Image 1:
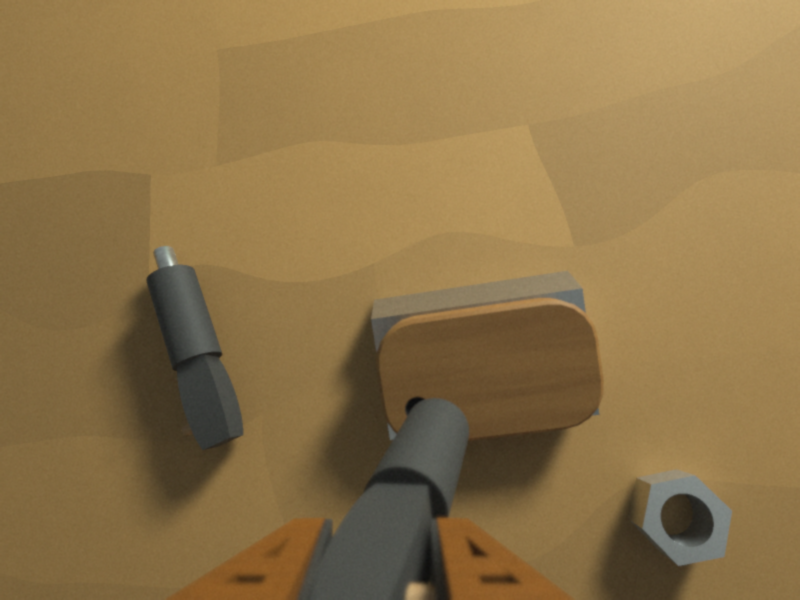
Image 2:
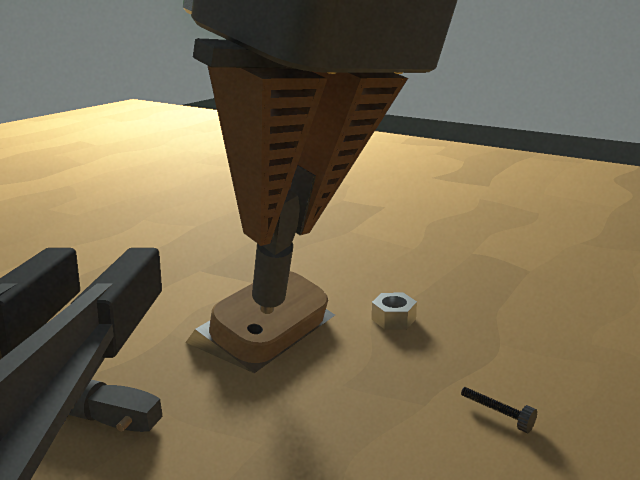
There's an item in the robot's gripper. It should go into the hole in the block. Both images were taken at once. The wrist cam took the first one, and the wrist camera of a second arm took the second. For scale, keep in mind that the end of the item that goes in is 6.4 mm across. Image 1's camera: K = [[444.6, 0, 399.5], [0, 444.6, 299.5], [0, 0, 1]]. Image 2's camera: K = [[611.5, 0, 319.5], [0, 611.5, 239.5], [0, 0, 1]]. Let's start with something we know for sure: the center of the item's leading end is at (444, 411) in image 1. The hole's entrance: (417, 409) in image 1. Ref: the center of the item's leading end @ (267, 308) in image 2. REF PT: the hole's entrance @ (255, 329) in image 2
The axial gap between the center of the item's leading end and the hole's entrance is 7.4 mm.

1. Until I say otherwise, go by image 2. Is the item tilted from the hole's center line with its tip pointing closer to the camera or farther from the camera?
Farther

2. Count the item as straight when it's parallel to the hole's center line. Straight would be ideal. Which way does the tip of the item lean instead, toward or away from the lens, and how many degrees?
Away from the lens, 11°

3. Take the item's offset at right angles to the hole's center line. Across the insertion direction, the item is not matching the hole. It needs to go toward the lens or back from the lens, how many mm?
Toward the lens, 6.4 mm.

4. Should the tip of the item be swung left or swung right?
It should be swung left.

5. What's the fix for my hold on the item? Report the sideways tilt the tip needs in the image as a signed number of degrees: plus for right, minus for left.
-3°

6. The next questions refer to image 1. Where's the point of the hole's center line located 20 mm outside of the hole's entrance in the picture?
(414, 436)

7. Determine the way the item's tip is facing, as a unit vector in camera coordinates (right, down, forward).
[0.26, -0.16, 0.95]

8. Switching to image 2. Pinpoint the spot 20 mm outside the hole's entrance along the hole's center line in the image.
(261, 293)

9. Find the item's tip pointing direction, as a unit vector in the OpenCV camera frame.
[-0.14, 0.72, 0.68]

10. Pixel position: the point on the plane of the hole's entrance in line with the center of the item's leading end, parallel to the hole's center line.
(264, 321)

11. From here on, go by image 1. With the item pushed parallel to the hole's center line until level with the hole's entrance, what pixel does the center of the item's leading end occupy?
(443, 403)
